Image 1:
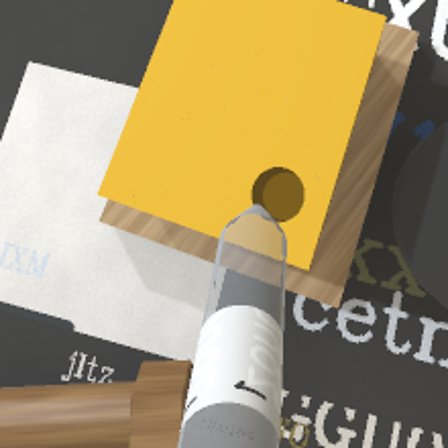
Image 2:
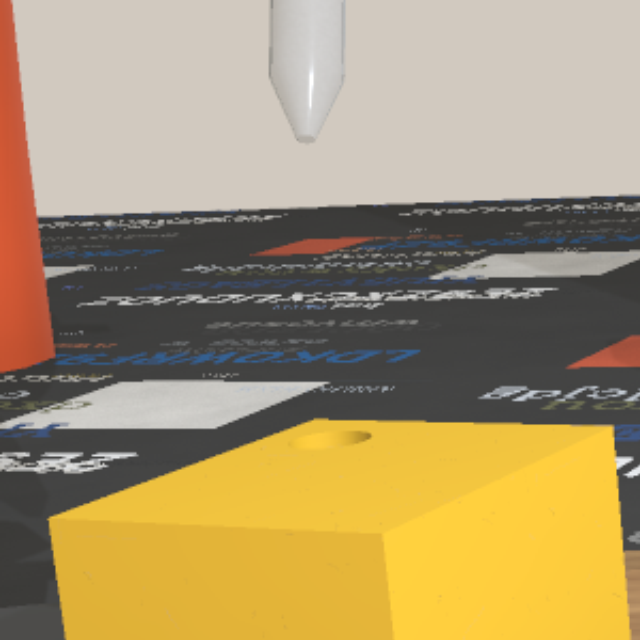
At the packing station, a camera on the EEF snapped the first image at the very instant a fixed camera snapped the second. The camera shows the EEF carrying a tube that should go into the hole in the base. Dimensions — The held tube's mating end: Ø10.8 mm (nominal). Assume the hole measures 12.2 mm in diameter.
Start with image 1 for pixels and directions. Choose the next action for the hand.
Swing the tube's back end 30° up in the image, pivoting on its leading end. Shift the tube 3 mm up in the image. Then guide it straight in.
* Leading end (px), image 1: [256, 211]
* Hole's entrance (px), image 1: [278, 194]
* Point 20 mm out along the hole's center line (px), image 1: [270, 192]
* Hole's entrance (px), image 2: [329, 439]
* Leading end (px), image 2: [306, 139]
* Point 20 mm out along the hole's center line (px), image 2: [314, 303]
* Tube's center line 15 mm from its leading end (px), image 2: [307, 44]
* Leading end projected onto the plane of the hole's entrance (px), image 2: [339, 434]
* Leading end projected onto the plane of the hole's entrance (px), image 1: [275, 210]
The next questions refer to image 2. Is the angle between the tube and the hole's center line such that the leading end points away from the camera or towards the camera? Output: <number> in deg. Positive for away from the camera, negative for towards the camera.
-30
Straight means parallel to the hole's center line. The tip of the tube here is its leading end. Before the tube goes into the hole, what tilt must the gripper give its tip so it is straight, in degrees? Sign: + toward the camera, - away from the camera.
-30°
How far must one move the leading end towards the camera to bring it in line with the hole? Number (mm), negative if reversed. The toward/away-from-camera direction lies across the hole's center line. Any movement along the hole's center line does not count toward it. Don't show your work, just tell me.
3
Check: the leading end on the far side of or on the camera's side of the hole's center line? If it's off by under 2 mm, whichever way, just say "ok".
Far side
